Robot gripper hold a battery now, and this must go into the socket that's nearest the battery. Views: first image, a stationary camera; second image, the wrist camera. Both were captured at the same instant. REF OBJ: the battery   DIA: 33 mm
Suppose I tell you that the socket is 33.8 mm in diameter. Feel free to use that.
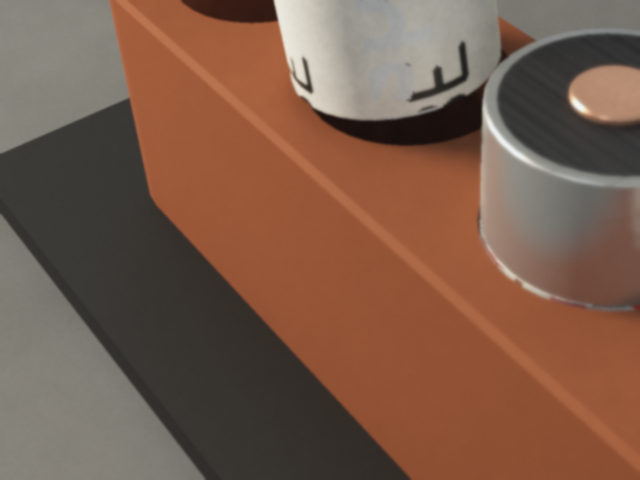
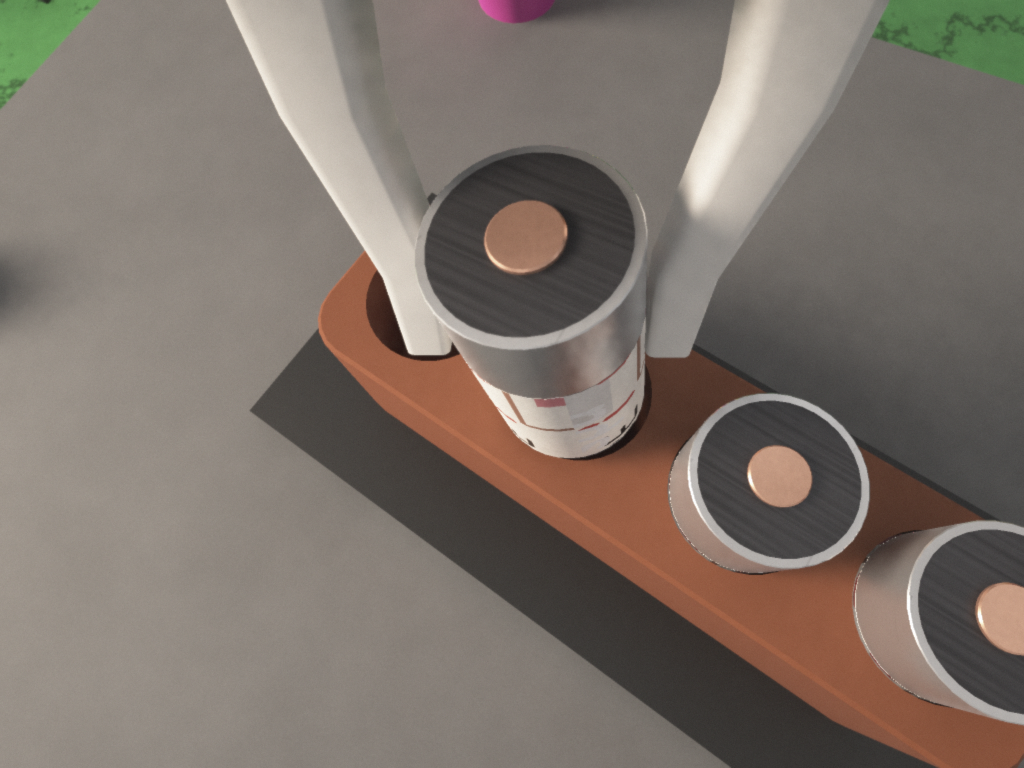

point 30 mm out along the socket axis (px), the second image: (585, 339)
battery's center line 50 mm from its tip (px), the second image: (538, 278)
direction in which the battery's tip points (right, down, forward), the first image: [0.17, 0.77, 0.62]
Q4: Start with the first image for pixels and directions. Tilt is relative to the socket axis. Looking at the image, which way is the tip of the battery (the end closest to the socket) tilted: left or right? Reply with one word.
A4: right
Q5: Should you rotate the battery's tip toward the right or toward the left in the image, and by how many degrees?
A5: Toward the left, 6°
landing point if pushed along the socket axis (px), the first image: (396, 79)
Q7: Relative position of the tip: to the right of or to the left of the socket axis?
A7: left
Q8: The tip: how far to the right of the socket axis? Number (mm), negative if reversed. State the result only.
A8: -2.2
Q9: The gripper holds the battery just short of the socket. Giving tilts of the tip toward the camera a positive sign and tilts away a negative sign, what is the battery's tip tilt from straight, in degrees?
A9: +4°
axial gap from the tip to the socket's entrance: 3.4 mm
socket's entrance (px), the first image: (410, 79)
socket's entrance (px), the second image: (578, 389)
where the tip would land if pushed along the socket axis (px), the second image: (570, 392)
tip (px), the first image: (395, 62)
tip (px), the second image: (570, 387)
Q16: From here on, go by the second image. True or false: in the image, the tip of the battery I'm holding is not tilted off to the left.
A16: True
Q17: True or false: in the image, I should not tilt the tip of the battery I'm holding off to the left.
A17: False
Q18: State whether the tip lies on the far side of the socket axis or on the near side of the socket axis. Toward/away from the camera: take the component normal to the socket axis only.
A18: near side
